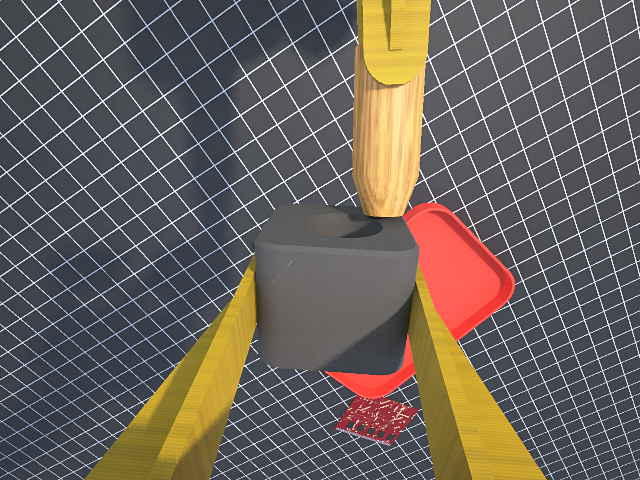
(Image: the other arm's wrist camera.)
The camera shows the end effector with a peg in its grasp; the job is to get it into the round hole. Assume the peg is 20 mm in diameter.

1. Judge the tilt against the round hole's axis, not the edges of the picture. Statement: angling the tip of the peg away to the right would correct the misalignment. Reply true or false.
false
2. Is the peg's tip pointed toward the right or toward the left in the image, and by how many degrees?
Toward the right, 3°
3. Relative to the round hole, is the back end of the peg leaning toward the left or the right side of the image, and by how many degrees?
Toward the left side, 3 degrees
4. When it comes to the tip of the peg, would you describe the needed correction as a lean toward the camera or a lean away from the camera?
Away
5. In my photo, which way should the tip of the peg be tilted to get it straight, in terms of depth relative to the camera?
Away from the camera
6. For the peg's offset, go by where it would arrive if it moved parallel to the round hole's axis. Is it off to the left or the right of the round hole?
right
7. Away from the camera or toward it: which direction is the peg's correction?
Toward the camera.
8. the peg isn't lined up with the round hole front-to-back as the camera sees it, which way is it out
back, away from the camera
